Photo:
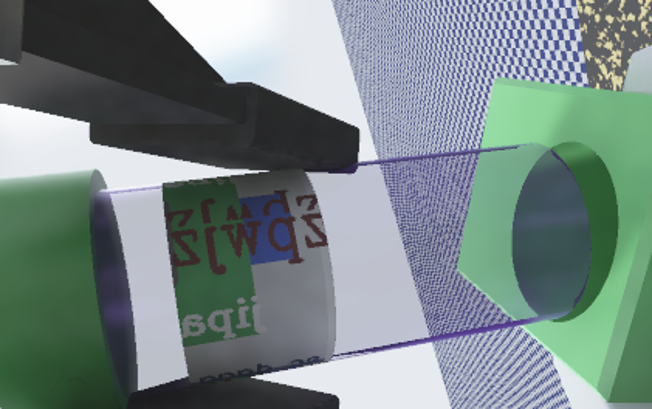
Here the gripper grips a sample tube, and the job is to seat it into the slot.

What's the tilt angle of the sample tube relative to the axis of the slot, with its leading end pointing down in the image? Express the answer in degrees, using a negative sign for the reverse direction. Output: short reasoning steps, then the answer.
Leading end at (541, 230)
50 mm back along its center line: (219, 278)
If it were straight, that would be at (217, 204)
The difference has a component of 73.9 px down in the image
At about 7.29 px/mm, that's 73.9 / 7.29 = 10.1 mm
Its tail end leans asin(10.1 / 50) = 12° that way, so its leading end points up in the image
Answer: -12
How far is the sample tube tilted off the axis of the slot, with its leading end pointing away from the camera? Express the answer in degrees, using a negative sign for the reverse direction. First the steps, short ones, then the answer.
If it were straight, the sample tube would be seen about 58° from end-on
It's seen about 59° from end-on
Its tail end leans 59 - 58 = 1° away from the camera, so its leading end points towards the camera
Answer: -1
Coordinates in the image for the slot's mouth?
(557, 232)
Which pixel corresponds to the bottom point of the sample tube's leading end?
(548, 308)
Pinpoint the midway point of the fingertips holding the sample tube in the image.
(279, 276)
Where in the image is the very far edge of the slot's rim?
(512, 228)
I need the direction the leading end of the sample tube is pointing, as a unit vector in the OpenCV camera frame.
[0.96, -0.14, 0.24]
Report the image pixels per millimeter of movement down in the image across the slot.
6.4
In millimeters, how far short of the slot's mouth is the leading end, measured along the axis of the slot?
2.7 mm
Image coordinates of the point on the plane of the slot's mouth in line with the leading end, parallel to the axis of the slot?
(556, 232)
